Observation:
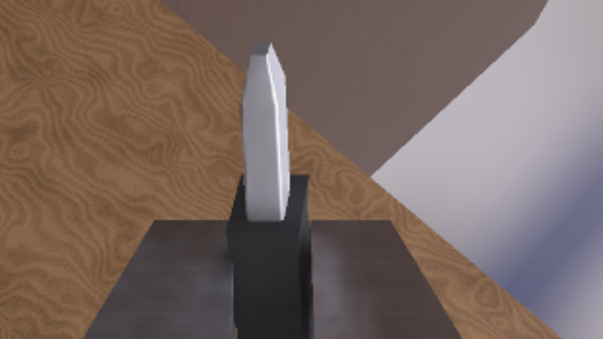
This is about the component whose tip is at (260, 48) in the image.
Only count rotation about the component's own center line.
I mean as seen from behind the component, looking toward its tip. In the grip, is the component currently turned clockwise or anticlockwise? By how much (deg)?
anticlockwise, 6°
